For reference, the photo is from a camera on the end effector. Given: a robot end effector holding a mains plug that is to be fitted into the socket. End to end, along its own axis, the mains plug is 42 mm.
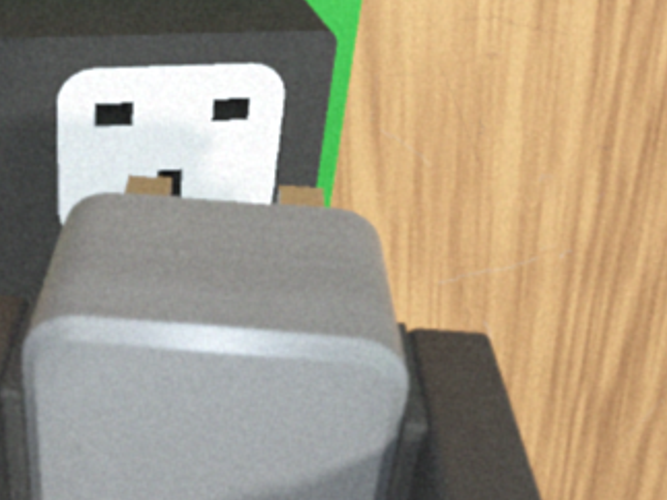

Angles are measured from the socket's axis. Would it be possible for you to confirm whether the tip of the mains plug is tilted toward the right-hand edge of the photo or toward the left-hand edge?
It is tilted toward the right-hand edge.
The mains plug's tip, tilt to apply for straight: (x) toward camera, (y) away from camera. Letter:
x
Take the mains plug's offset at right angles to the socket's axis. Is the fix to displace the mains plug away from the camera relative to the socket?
Yes
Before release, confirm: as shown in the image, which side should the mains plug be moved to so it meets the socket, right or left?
Left
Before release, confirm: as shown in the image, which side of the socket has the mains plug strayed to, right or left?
Right
